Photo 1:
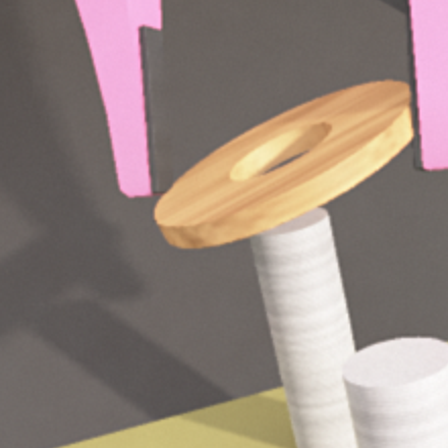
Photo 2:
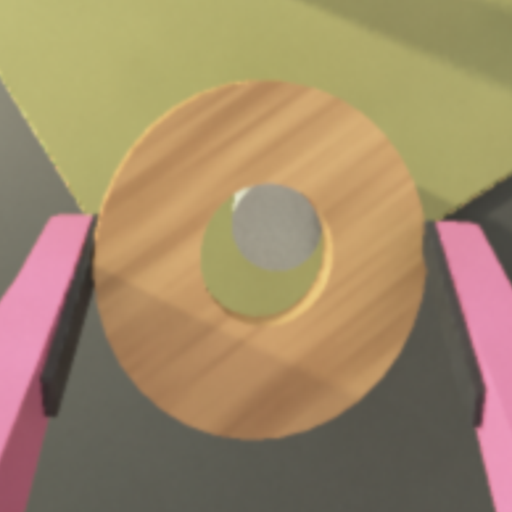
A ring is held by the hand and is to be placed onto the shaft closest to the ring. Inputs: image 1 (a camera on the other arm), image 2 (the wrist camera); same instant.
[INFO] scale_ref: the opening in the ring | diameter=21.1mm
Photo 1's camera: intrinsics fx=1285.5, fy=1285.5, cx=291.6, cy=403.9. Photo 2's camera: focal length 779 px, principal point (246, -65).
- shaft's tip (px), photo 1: (287, 220)
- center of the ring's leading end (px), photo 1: (291, 173)
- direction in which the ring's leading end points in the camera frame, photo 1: [0.43, 0.80, 0.41]
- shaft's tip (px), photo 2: (276, 225)
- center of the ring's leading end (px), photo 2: (261, 246)
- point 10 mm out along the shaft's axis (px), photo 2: (277, 247)
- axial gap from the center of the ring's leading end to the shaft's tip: 9.0 mm
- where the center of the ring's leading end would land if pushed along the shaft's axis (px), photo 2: (261, 227)
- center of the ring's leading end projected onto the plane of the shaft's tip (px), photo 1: (301, 219)
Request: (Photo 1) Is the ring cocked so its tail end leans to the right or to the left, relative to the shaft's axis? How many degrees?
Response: left, 14°
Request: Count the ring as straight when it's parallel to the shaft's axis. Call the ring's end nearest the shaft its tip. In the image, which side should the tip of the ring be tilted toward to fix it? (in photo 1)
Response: Left
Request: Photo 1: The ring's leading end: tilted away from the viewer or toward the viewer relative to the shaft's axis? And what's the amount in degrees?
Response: away, 1°
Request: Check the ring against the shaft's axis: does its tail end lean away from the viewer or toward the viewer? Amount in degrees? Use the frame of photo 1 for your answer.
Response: toward, 1°
